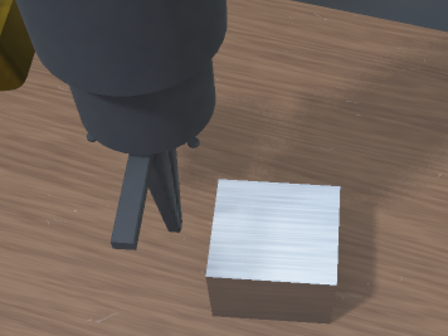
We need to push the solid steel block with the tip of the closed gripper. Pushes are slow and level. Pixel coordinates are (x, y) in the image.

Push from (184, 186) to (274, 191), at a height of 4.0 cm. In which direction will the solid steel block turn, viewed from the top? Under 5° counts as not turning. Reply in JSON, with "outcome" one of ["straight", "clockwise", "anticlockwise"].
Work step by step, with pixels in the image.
In the image, it goes mostly right.
The center of mass is at (275, 252). Projected to the push's height, it's at (275, 237).
The push's line passes above the center of mass.
Pushing right, above the center of mass, turns it clockwise.
Answer: {"outcome": "clockwise"}
